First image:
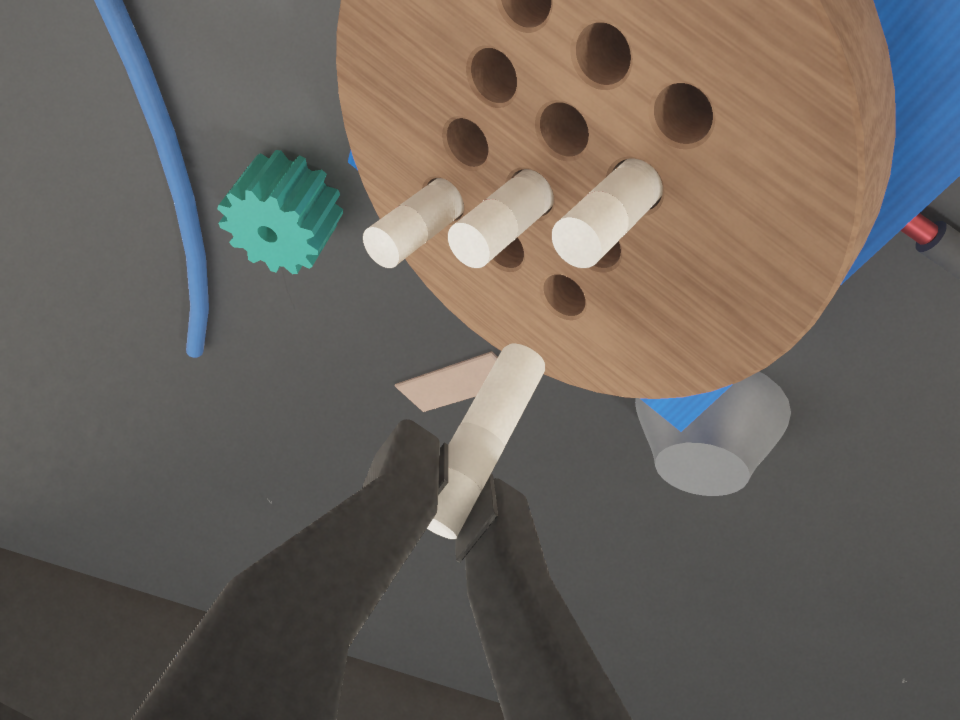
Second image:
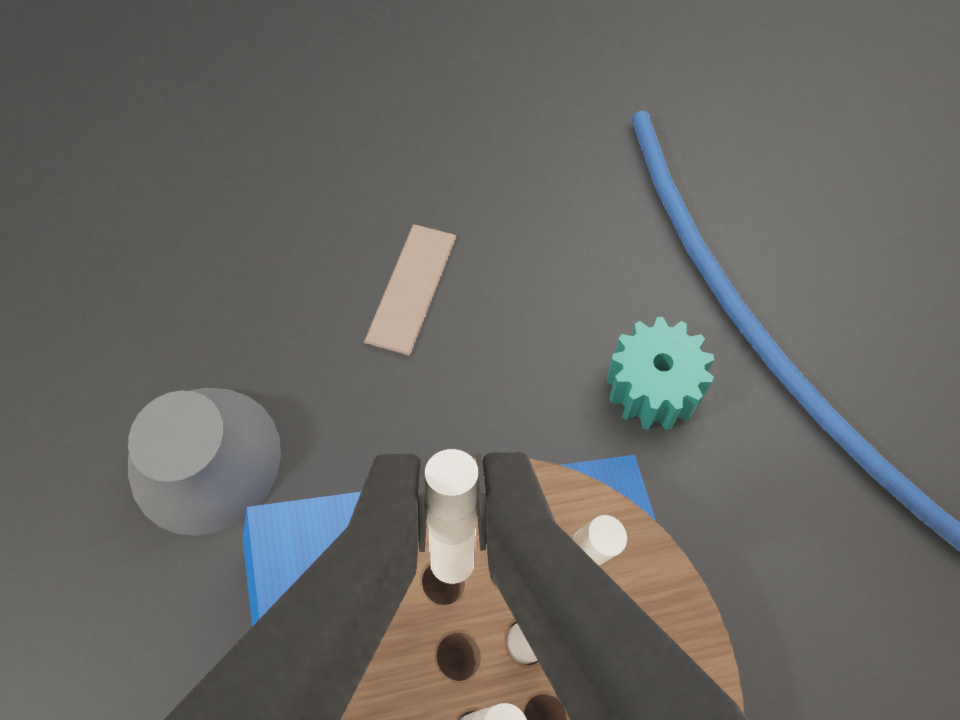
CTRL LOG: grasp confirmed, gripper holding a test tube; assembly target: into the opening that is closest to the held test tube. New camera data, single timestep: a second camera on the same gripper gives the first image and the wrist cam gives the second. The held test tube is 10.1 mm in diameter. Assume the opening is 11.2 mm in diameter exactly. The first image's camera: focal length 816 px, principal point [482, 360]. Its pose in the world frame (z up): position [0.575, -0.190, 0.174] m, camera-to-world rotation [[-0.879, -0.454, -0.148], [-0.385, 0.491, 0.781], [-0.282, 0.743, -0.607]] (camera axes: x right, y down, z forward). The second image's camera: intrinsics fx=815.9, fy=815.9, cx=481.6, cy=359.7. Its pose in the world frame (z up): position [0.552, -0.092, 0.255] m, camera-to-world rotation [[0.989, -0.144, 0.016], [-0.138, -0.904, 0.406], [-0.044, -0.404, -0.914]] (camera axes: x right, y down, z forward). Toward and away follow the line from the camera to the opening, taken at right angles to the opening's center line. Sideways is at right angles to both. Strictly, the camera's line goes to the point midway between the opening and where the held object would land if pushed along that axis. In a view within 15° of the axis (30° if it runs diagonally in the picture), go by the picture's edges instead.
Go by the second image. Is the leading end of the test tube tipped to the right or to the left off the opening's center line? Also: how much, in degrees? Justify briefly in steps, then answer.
Leading end at [452, 564]
30 mm back along its center line: [451, 501]
If it were straight, that would be at [490, 527]
The difference has a component of 36.8 px to the left
At about 4.83 px/mm, that's 36.8 / 4.83 = 7.6 mm
Its rear end leans asin(7.6 / 30) = 15° that way, so its leading end points to the right
=> 15° right
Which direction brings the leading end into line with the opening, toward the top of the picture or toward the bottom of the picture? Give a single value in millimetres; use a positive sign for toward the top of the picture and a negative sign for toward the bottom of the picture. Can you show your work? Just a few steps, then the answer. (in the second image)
Leading end at [452, 564], opening at [444, 581]
Gap along the axis ≈ 20.8 mm
Pushed straight in, it lands at [431, 584]
Its miss has a component of 3.5 px toward the bottom of the picture
Scale that way ≈ 4.0 px/mm
Offset = 3.5 / 4.0 = 0.9 mm
=> 0.9
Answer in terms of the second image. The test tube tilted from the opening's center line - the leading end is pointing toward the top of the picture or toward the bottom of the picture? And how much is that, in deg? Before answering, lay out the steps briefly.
Leading end at [452, 564]
30 mm back along its center line: [451, 501]
If it were straight, that would be at [490, 527]
The difference has a component of 25.3 px toward the top of the picture
At about 4.85 px/mm, that's 25.3 / 4.85 = 5.2 mm
Its rear end leans asin(5.2 / 30) = 10° that way, so its leading end points toward the bottom of the picture
=> 10° down
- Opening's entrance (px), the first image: [562, 297]
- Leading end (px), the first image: [525, 356]
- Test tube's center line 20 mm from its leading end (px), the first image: [483, 433]
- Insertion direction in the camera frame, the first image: [0.57, -0.57, 0.60]
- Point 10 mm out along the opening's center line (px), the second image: [454, 572]
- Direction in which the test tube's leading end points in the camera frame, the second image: [-0.02, 0.62, 0.78]
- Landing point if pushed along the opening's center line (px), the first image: [573, 305]
